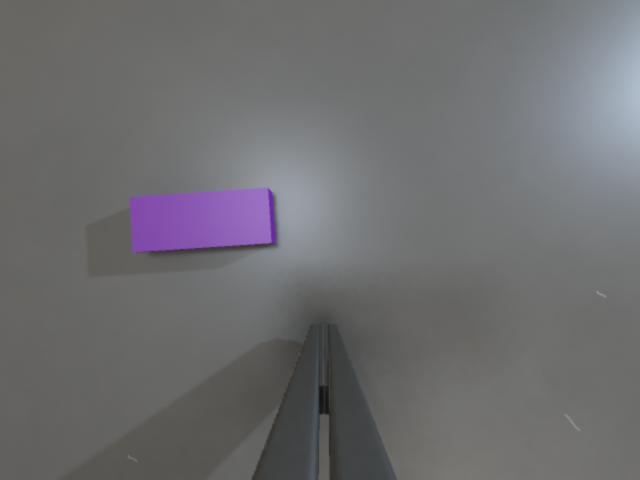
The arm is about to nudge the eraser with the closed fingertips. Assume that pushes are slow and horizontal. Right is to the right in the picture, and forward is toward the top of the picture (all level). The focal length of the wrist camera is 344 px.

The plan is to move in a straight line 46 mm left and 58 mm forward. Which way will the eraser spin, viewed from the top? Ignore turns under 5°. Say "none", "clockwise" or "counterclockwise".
counterclockwise

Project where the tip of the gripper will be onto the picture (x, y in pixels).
[214, 194]

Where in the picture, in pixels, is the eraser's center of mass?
[205, 221]

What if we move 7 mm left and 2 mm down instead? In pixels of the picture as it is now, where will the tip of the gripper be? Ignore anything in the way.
[306, 335]

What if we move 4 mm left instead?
[313, 336]
